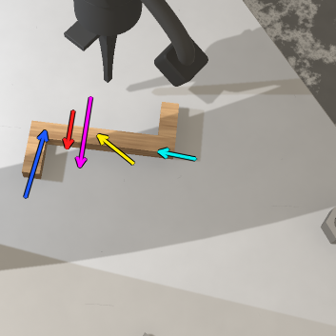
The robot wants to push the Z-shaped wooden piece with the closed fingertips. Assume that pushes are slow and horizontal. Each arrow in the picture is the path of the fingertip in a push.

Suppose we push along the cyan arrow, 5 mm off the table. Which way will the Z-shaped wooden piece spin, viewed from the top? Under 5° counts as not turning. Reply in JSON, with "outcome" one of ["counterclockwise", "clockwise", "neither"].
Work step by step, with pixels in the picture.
The push goes from [194, 158] to [159, 151].
In the picture, it goes mostly left.
The center of mass is at [102, 139].
The push's line passes through the center of mass.
Pushing left, through the center of mass, slides it with almost no turn.
Answer: {"outcome": "neither"}
